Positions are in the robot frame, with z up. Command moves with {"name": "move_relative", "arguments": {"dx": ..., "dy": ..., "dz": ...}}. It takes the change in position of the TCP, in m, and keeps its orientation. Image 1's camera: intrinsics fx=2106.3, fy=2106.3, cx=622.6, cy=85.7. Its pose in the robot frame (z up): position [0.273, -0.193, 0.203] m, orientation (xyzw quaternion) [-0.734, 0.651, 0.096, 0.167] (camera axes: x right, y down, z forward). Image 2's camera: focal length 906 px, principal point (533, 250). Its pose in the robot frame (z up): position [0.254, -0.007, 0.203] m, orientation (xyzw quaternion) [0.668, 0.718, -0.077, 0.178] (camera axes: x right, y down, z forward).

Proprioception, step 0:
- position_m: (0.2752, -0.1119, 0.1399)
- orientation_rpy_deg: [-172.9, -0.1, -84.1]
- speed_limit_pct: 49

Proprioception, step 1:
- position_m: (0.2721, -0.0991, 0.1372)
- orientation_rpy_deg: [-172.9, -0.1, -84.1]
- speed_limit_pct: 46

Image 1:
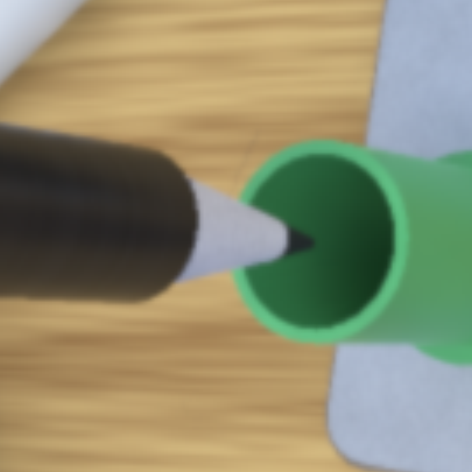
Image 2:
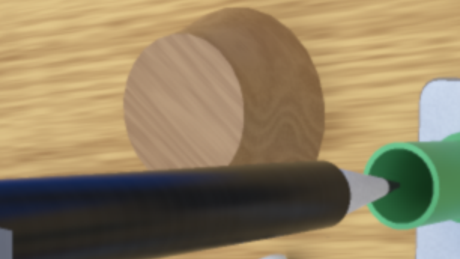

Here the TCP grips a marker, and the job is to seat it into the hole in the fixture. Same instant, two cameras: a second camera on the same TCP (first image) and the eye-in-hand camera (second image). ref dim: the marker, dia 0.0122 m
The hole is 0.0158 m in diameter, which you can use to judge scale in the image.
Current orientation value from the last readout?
[-172.9, -0.1, -84.1]

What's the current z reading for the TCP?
0.1372

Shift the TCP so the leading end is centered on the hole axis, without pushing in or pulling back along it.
{"name": "move_relative", "arguments": {"dx": 0.0003, "dy": -0.0001, "dz": 0.0000}}
